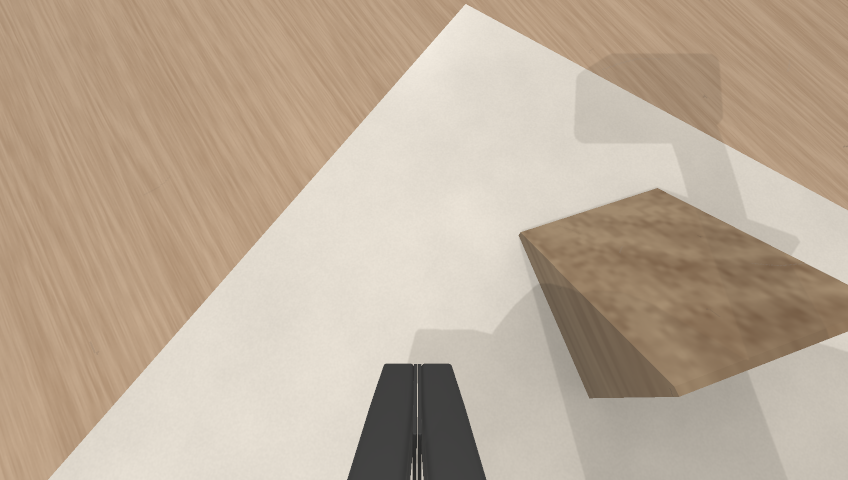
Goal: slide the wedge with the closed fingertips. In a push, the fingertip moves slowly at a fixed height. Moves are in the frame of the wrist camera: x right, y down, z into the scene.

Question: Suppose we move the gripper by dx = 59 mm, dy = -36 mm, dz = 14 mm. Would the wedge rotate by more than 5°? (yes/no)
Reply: yes

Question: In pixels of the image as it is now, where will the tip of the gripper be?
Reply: (614, 251)

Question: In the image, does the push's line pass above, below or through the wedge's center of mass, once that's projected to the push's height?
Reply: Above it

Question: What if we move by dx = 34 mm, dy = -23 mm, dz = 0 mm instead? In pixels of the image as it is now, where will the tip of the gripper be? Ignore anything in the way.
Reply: (540, 299)
